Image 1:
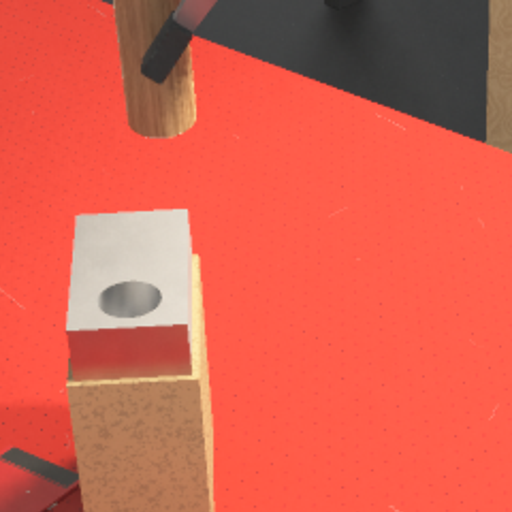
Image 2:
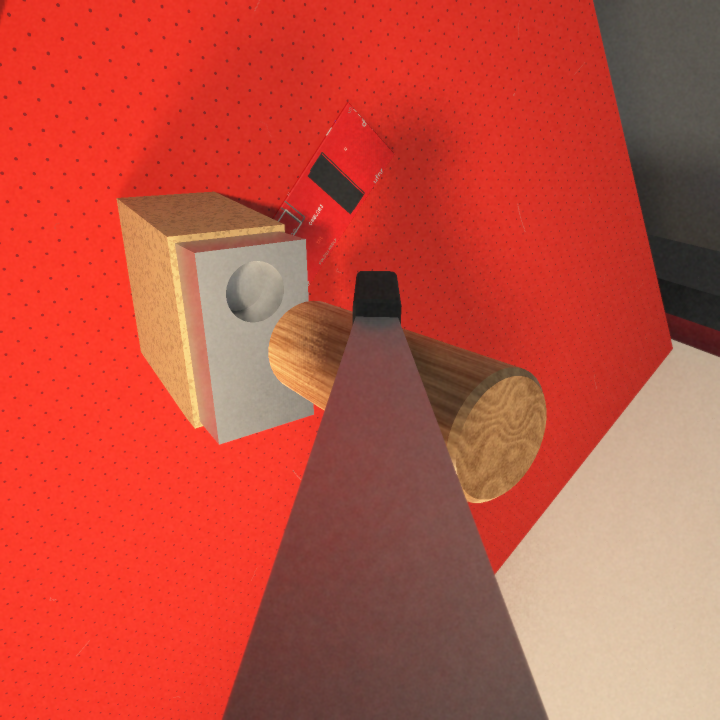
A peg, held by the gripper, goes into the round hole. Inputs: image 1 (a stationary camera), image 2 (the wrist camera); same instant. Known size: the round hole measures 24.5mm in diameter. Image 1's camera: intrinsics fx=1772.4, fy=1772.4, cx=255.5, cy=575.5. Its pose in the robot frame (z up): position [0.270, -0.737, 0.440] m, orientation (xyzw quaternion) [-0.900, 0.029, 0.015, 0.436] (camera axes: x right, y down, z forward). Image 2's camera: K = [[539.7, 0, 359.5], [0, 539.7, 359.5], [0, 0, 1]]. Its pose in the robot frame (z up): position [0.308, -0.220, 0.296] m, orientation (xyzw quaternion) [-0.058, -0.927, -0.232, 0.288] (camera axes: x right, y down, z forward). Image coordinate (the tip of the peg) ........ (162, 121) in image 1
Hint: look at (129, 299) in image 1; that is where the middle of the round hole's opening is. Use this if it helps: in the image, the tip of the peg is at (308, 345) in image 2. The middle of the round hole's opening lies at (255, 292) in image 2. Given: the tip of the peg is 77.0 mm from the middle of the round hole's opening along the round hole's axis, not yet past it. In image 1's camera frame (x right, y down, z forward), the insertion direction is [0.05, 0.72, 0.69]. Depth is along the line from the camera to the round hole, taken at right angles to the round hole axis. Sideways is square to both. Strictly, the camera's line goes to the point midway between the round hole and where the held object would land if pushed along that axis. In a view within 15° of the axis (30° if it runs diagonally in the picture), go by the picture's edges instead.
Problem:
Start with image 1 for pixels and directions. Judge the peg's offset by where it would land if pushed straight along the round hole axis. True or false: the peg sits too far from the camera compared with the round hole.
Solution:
False
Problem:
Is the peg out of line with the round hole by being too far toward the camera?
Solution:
Yes
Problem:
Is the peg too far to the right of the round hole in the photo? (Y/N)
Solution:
Y
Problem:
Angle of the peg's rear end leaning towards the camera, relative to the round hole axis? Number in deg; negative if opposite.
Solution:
+4
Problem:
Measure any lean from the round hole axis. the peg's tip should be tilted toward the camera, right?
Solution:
yes
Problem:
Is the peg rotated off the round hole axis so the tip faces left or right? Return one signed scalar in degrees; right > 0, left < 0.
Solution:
+1
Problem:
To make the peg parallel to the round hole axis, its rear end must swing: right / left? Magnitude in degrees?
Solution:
Right, 1 degree
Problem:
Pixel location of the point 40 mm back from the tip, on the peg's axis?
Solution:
(151, 15)
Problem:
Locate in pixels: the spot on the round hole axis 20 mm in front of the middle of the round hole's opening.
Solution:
(124, 254)
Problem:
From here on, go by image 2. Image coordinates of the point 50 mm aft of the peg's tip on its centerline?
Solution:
(440, 408)
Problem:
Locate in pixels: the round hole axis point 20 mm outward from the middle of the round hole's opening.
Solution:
(278, 304)
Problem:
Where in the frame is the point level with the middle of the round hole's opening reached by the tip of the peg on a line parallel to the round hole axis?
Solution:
(206, 283)
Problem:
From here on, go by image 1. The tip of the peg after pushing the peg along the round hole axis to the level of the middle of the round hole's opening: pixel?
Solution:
(180, 306)
